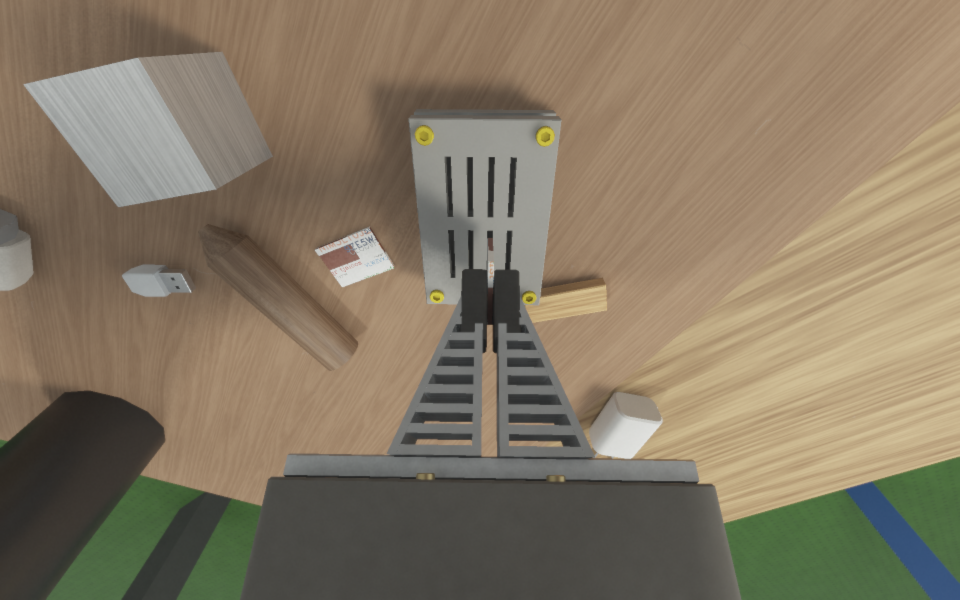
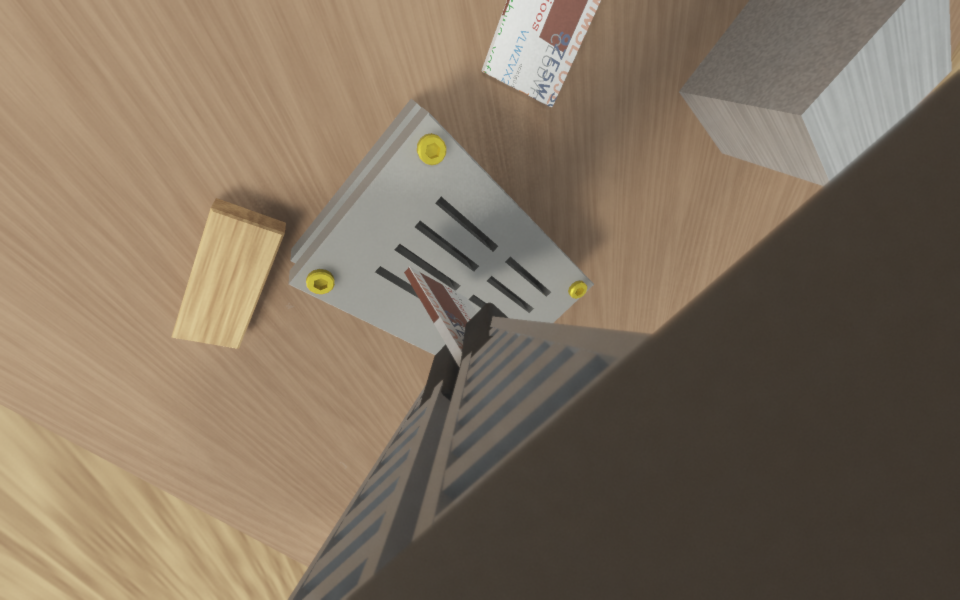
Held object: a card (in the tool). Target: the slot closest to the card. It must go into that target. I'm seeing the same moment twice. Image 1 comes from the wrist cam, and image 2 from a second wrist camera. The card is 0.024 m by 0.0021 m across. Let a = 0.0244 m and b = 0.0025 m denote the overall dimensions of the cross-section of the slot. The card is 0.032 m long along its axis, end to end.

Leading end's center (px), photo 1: (489, 265)
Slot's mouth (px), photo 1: (489, 255)
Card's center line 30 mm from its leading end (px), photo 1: (490, 292)
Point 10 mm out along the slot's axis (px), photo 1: (489, 266)
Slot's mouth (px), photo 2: (429, 269)
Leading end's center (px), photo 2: (437, 285)
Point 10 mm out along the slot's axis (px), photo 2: (438, 287)
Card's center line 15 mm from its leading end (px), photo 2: (462, 323)
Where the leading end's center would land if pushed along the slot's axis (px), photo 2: (429, 269)
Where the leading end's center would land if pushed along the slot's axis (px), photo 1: (489, 255)

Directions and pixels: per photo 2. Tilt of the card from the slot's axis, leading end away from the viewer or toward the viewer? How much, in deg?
Toward, 11°

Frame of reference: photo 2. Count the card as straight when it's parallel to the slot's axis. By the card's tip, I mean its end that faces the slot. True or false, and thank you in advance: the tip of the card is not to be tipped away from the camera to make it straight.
False

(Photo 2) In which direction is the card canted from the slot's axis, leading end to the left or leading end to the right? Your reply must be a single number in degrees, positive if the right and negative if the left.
-6

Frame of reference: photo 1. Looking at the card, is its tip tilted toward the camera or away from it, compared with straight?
away

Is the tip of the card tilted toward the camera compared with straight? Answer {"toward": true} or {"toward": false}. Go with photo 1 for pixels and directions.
{"toward": false}
